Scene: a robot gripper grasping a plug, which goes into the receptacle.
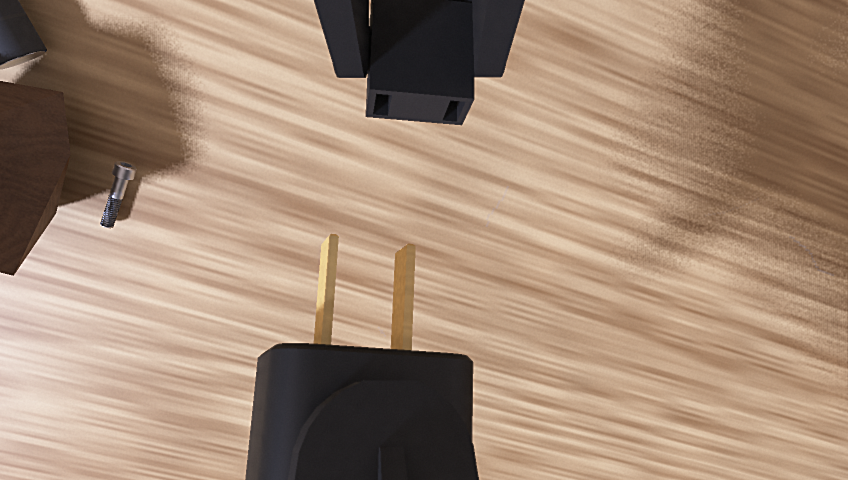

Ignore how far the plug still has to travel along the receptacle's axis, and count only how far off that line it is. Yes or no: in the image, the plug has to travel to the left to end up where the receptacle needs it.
No
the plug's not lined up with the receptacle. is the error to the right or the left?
to the left
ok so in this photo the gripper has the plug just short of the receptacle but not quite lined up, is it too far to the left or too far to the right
too far to the left
